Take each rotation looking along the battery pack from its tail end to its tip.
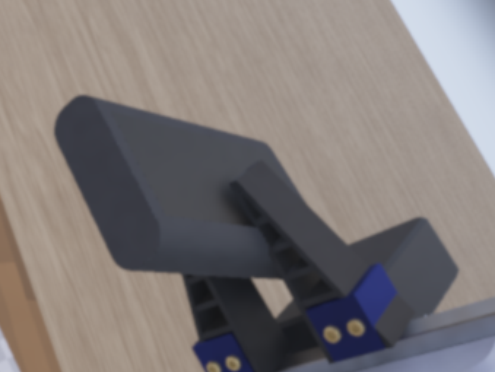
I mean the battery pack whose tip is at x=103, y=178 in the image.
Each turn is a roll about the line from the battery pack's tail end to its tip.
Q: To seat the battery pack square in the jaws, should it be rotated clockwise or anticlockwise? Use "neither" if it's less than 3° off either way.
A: anticlockwise

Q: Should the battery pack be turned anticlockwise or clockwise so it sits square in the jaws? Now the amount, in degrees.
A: anticlockwise, 17°
